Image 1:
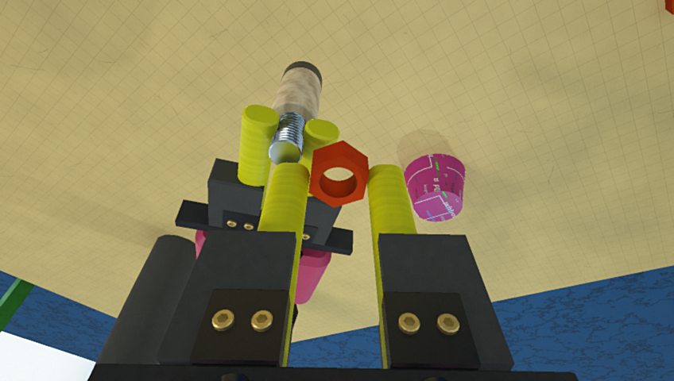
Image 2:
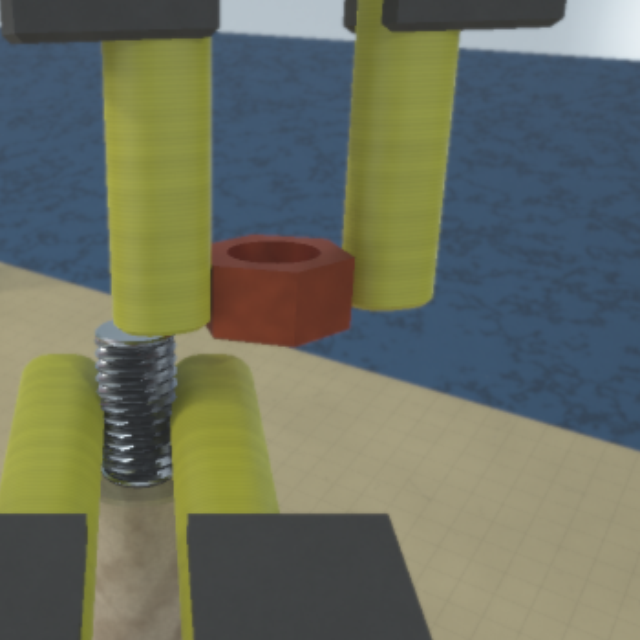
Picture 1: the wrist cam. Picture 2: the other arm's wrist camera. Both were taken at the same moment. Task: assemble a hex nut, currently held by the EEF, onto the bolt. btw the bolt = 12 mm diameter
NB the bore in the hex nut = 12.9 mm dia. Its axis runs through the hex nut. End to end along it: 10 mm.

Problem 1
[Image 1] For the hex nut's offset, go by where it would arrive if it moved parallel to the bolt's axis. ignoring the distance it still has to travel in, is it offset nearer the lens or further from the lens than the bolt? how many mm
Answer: further from the lens, 1.7 mm
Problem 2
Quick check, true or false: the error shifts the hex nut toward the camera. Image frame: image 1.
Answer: False
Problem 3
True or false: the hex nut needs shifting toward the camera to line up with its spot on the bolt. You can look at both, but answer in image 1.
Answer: True
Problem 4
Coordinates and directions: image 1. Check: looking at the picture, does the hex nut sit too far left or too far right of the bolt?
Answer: Too far right
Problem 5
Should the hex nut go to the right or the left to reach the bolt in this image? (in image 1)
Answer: The left
